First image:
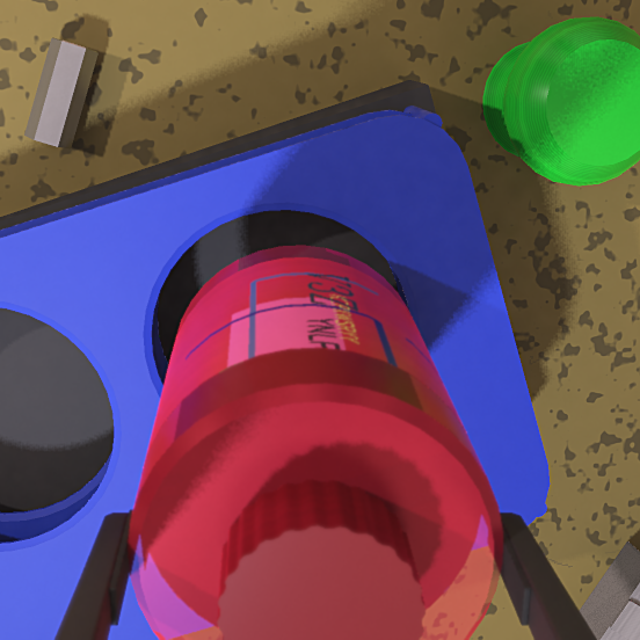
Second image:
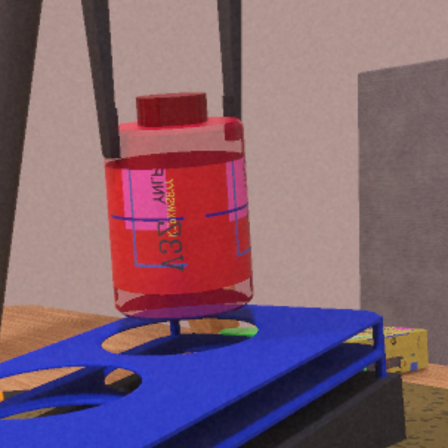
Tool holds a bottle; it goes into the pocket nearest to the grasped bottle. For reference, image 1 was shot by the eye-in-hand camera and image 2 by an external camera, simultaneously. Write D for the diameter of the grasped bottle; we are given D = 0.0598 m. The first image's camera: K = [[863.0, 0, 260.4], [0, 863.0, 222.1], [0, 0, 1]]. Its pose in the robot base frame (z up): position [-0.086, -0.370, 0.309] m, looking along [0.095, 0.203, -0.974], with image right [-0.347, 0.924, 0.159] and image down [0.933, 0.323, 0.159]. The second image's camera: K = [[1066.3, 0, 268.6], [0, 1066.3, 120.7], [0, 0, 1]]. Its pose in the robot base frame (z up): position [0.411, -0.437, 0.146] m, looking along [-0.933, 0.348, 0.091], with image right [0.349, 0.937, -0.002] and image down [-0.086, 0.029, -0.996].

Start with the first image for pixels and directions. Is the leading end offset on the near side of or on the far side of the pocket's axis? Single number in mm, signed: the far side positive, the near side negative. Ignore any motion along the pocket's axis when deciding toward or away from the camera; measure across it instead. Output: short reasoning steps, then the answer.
The first image: leading end at (296, 360), pocket at (281, 338)
The second image: leading end at (184, 303), pocket at (180, 333)
Let g be the gap along the axis, d the offset away from the first image's camera, and s the offset to the right in the first image
s ≈ 2.8 mm
In the first image it looks 5.7 mm out along the axis: 0.34 g + 0.94 d - 0.02 s = 5.7
In the second image it looks 12.5 mm out along the axis: 0.97 g - 0.16 d + 0.15 s = 12.5
Solving: g = 12.7 mm, d = 1.5 mm
Final answer: 1.5
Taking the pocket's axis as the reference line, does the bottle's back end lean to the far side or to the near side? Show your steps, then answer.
If it were straight, the bottle would be seen about 21° from end-on
It's seen about 24° from end-on
Its back end leans 24 - 21 = 3° to the far side, so its leading end points to the near side
Final answer: Far side
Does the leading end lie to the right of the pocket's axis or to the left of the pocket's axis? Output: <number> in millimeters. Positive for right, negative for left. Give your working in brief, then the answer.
Leading end at (296, 360), pocket at (281, 338)
Gap along the axis ≈ 12.6 mm
Pushed straight in, it lands at (293, 342)
Its miss has a component of 10.9 px right
Scale that way ≈ 3.87 px/mm
Offset = 10.9 / 3.87 = 2.8 mm
Final answer: 2.8
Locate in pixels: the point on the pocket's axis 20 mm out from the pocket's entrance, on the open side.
(285, 367)
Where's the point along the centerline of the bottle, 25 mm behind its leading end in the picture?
(300, 407)
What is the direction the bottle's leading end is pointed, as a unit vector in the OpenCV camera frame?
[0.00, -0.25, 0.97]
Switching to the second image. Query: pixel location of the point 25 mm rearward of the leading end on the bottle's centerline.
(181, 246)
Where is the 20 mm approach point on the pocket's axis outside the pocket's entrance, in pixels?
(176, 287)
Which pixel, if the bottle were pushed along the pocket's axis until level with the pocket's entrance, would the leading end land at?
(187, 332)
